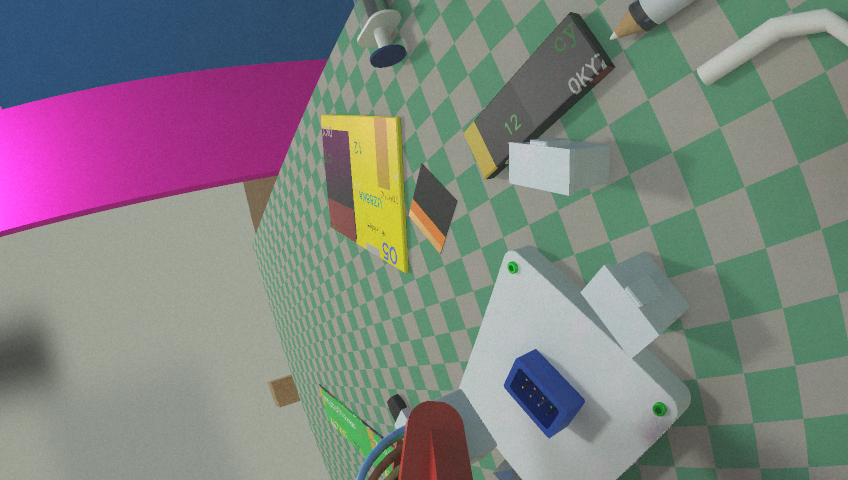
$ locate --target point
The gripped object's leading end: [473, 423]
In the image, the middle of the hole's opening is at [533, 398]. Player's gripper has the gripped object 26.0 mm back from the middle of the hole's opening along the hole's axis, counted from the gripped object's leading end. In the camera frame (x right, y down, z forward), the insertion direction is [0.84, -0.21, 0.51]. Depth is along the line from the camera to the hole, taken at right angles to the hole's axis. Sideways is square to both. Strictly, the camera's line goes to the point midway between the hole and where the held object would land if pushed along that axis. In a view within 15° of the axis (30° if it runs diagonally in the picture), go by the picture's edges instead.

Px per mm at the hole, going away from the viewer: 1.8
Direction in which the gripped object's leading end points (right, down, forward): [0.84, -0.21, 0.49]
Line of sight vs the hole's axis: 54°
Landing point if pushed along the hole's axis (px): [538, 387]
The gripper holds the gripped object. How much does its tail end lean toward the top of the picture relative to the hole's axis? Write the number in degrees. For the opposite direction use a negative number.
1
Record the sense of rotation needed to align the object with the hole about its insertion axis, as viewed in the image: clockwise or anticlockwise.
anticlockwise
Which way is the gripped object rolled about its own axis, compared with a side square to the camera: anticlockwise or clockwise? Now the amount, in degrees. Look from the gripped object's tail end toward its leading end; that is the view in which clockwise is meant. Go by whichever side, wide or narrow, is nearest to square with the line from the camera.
Anticlockwise, 11°
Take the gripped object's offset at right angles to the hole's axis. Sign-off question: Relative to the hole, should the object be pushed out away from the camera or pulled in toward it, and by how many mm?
Out away from the camera, 5.2 mm
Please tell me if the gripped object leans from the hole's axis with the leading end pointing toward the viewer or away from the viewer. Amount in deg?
Toward, 1°
